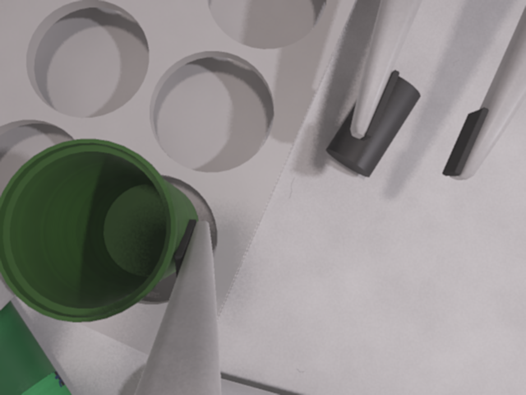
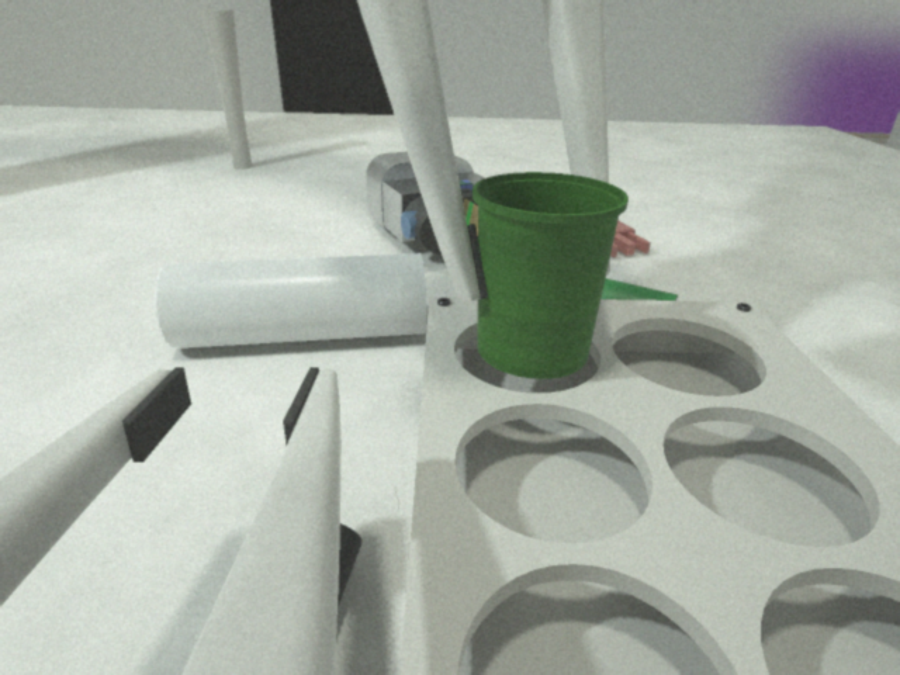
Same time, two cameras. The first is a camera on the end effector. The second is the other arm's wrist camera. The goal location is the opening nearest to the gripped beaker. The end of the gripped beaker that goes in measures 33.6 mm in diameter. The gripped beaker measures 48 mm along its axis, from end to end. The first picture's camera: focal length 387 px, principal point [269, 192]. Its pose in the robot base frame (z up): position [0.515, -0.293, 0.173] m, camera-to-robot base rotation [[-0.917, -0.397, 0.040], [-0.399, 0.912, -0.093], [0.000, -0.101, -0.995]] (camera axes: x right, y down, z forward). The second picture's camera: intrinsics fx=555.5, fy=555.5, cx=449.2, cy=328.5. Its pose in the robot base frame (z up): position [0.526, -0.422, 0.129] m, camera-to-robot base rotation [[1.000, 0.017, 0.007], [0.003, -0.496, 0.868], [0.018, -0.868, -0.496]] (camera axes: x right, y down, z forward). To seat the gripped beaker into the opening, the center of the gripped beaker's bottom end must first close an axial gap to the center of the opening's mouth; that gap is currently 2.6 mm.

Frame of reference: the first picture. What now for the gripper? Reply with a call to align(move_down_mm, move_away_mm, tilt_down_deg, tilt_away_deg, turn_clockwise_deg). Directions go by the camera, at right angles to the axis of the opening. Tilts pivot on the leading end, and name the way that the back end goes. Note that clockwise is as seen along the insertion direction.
align(3.0, 0.0, 0, 0, 0)
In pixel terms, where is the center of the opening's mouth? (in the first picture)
[152, 238]
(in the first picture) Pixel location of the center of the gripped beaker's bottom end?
[150, 229]
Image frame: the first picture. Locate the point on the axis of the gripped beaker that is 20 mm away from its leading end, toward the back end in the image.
[129, 229]
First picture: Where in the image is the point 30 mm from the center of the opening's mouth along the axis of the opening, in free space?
[119, 240]
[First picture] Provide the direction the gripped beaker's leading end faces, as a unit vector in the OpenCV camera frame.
[0.00, 0.10, 0.99]
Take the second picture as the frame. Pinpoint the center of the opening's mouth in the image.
[526, 350]
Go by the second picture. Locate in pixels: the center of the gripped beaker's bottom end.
[532, 347]
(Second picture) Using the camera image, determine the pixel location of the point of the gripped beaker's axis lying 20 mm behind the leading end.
[538, 288]
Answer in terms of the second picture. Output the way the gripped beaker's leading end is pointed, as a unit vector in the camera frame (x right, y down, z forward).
[-0.02, 0.87, 0.50]
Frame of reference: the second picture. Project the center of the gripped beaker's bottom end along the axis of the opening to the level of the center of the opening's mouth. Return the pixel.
[531, 354]
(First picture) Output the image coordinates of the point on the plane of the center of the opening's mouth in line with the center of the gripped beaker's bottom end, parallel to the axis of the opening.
[153, 229]
